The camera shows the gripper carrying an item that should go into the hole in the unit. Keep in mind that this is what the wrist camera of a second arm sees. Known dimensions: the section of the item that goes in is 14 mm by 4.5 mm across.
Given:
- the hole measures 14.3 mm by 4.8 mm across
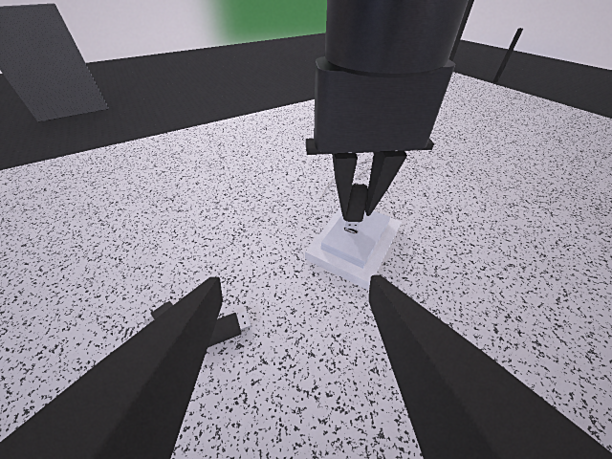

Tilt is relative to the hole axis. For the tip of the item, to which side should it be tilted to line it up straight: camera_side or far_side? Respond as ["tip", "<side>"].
["tip", "far_side"]

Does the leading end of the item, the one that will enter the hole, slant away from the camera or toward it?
toward

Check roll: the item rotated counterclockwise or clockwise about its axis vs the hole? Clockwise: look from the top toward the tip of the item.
Counterclockwise

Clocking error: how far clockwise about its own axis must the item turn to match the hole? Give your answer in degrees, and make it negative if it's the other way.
35

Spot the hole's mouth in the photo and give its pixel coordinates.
(350,230)

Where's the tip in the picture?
(351,227)

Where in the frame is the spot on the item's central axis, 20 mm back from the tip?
(354,210)

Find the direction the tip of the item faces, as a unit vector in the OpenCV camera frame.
[-0.08, 0.87, 0.49]

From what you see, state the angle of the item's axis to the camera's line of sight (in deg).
62

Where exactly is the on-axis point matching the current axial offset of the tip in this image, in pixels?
(350,228)

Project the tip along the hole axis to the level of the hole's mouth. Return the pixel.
(351,229)
